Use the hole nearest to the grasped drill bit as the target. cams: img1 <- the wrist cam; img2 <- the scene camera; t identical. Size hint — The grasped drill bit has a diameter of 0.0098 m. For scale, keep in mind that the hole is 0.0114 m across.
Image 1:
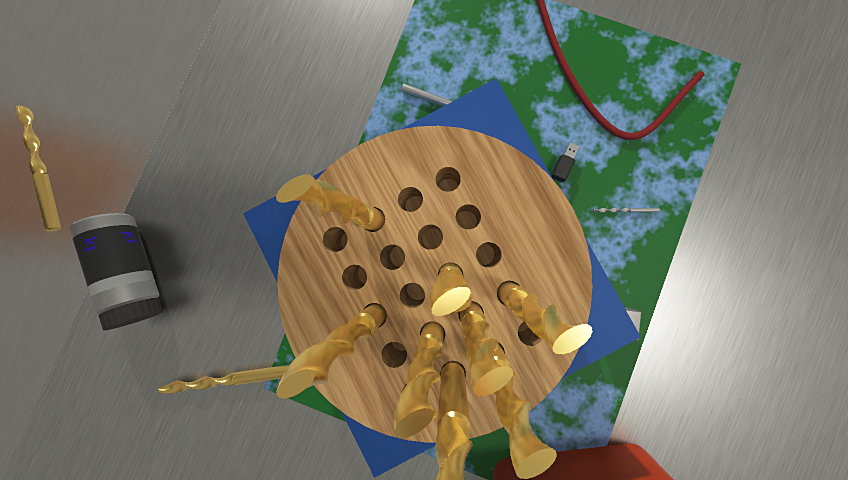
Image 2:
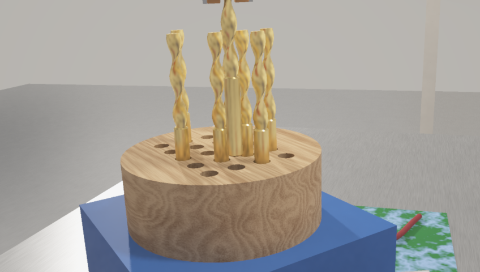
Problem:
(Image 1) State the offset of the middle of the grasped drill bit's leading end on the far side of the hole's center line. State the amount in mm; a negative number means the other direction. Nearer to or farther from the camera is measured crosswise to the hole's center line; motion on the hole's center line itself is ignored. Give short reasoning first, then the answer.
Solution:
Image 1: leading end at (452, 374), hole at (453, 373)
Image 2: leading end at (235, 155), hole at (236, 167)
Let g be the gap along the axis, d the offset away from image 1's camera, and s the offset to the right in image 1
s ≈ -0.2 mm
In image 1 it looks 0.1 mm out along the axis: 0.31 g + 0.95 d = 0.1
In image 2 it looks 7.7 mm out along the axis: 0.95 g - 0.32 d + 0.02 s = 7.7
Solving: g = 7.3 mm, d = -2.3 mm
Answer: -2.3
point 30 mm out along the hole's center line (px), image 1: (453, 402)
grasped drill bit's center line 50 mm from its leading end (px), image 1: (453, 430)
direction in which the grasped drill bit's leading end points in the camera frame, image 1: [0.03, 0.07, 1.00]
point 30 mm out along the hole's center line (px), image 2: (234, 121)
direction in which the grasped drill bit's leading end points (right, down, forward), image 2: [0.05, 0.97, 0.24]
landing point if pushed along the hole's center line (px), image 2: (235, 166)
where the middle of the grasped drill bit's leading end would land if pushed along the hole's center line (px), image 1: (452, 368)
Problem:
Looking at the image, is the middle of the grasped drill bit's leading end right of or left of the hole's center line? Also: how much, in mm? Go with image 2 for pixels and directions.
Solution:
left, 0.3 mm
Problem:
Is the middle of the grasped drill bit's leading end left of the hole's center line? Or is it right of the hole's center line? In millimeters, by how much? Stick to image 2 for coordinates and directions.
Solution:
left, 0.3 mm
